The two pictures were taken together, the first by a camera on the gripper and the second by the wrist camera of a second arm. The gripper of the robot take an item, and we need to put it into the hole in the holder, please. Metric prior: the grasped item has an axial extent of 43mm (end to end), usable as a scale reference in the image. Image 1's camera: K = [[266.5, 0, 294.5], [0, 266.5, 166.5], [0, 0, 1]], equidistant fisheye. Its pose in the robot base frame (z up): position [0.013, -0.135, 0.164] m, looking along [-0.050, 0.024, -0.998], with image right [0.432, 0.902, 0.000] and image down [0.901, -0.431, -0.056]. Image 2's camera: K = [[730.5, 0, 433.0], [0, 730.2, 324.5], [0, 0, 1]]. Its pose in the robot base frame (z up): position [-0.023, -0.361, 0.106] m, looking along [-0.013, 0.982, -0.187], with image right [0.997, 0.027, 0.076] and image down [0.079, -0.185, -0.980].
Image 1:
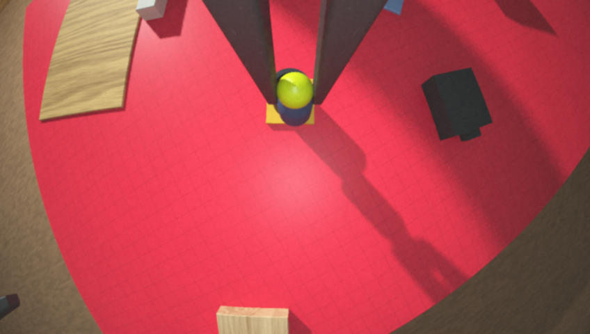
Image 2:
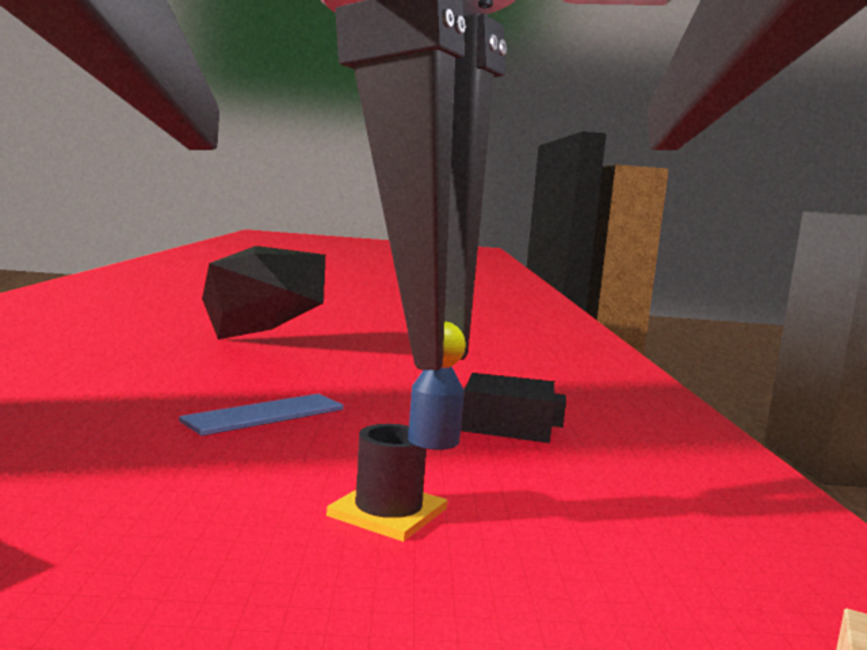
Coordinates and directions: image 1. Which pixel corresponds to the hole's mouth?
(289, 86)

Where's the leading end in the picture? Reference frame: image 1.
(295, 111)

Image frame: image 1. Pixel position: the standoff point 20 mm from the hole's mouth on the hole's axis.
(289, 73)

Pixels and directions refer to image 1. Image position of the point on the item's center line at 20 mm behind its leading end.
(295, 100)

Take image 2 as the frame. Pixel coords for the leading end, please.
(433, 441)

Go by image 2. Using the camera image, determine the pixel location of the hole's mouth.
(393, 434)

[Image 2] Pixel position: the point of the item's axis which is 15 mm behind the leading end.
(437, 400)

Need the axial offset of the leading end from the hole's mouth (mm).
0.1 mm

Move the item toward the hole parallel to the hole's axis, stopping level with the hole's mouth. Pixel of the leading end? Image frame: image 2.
(433, 441)

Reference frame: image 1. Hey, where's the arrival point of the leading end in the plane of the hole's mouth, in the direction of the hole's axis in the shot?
(295, 111)

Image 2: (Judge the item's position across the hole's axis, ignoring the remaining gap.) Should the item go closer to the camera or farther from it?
Farther

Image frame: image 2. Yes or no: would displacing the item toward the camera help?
No

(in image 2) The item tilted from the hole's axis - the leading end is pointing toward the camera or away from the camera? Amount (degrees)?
0.0°

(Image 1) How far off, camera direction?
14.7 mm too close to the camera.

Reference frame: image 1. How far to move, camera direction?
14.7 mm away from the camera.
